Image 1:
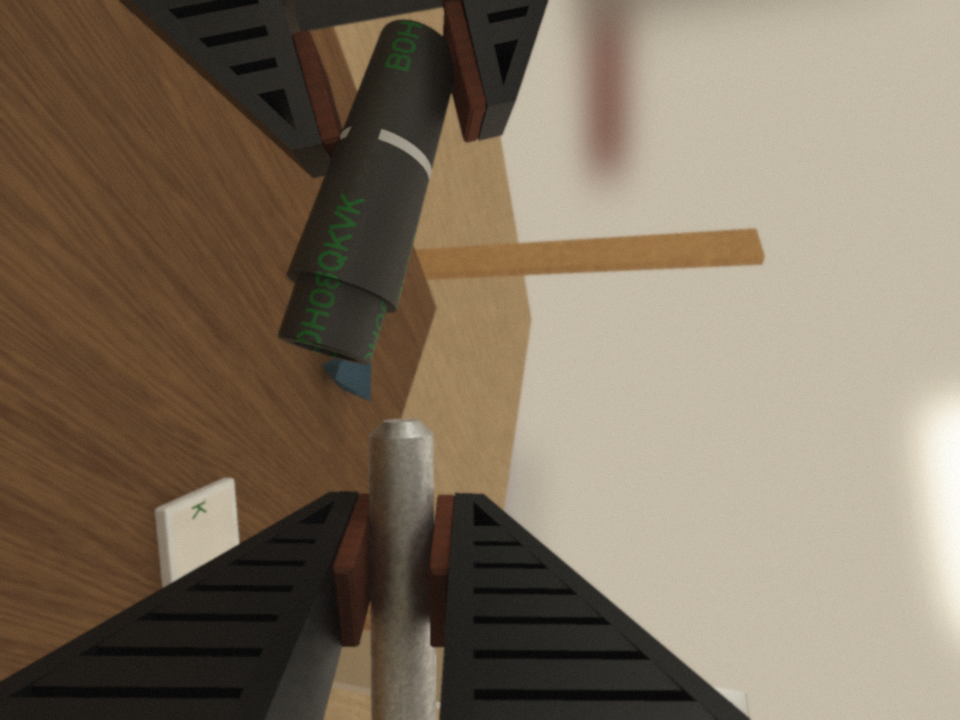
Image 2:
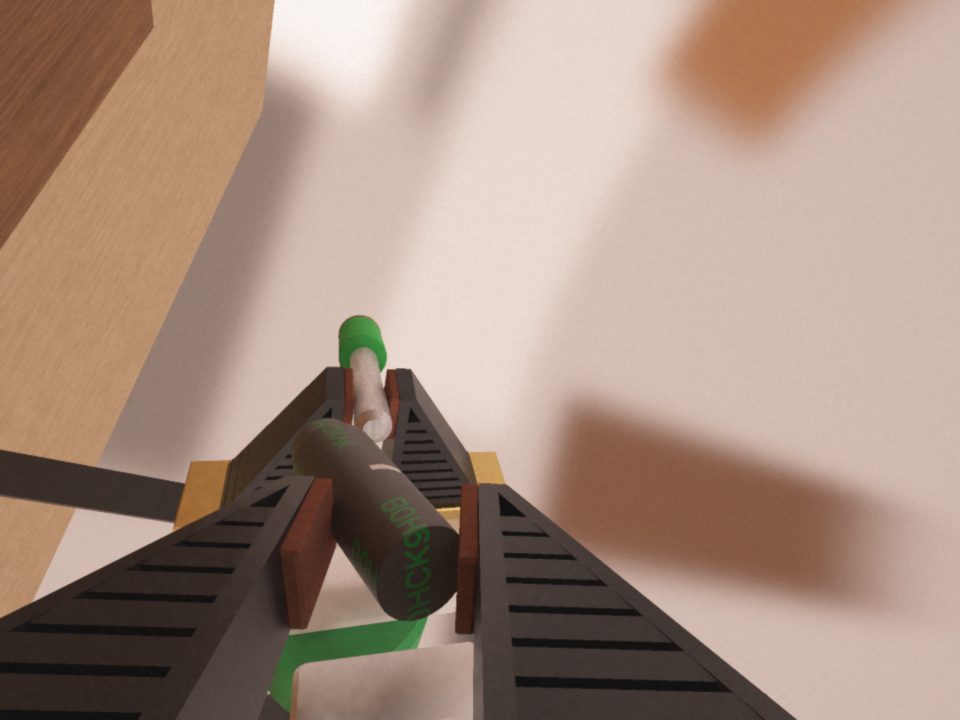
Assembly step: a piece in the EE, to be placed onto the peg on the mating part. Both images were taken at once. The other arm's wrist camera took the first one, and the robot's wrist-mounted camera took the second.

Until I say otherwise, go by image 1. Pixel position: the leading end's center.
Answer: (324, 351)
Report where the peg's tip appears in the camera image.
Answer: (401, 420)
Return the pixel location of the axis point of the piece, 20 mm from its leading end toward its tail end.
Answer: (365, 222)
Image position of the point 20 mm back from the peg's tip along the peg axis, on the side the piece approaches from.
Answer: (399, 278)
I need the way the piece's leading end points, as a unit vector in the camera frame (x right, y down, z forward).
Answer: [-0.25, 0.96, -0.15]
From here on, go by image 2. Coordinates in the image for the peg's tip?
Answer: (373, 430)
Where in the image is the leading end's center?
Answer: (324, 448)
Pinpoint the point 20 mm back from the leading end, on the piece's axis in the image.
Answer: (353, 484)
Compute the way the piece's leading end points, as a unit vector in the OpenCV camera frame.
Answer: [-0.52, -0.17, 0.83]
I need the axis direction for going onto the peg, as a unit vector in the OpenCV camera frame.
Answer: [-0.26, -0.29, 0.92]
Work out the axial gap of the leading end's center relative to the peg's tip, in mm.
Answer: 9.8 mm
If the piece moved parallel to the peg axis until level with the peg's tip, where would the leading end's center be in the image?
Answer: (325, 428)
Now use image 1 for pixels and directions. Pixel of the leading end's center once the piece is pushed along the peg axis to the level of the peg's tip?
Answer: (325, 421)
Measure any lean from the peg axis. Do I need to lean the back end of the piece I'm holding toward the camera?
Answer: Yes.
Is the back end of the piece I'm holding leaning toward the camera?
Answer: No.
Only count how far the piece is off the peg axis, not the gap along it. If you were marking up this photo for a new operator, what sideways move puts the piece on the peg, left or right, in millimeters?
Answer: Right, 10.4 mm
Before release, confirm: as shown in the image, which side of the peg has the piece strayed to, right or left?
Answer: Left
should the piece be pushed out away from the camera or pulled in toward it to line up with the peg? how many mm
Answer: pulled in toward the camera, 2.8 mm
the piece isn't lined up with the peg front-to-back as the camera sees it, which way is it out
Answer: back, away from the camera
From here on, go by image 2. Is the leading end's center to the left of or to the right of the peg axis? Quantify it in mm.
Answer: Left, 10.7 mm
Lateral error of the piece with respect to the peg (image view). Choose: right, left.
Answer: Left
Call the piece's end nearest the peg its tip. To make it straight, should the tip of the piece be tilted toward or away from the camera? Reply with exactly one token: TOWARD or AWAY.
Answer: TOWARD
